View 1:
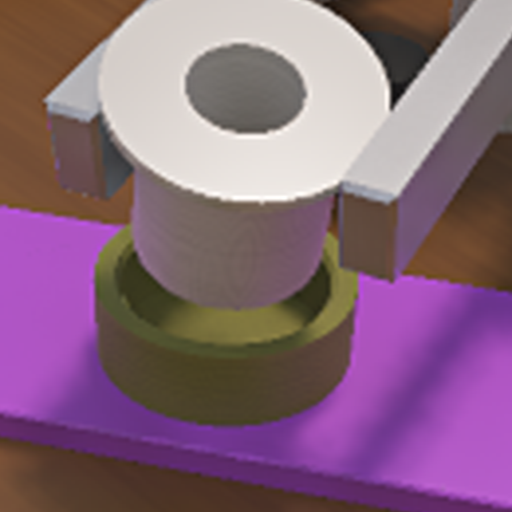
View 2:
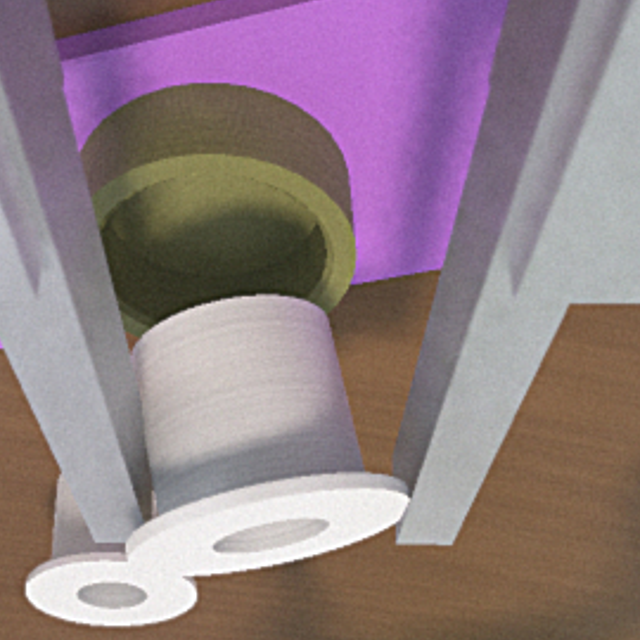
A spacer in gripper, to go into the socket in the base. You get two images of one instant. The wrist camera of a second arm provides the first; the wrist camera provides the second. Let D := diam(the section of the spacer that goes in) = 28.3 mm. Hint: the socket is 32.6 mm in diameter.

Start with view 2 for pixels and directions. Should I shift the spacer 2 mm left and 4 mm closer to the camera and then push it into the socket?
No. Tilt the spacer's back end 10° left and 12° closer to the camera, pivoting on its leading end. Then make that move, and slide it straight in.
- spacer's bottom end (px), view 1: x=228, y=232
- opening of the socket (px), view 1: x=226, y=274
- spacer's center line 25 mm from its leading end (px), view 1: x=243, y=106
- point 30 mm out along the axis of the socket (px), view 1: x=232, y=95
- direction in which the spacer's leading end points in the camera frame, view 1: [-0.10, 0.45, 0.89]
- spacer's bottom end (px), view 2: x=230, y=345
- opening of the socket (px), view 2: x=212, y=265
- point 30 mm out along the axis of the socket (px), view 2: x=213, y=446
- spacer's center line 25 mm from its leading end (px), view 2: x=266, y=514
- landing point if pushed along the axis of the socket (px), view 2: x=229, y=285
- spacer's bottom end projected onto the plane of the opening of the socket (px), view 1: x=226, y=293
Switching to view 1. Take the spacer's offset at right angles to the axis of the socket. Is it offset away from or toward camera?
Toward
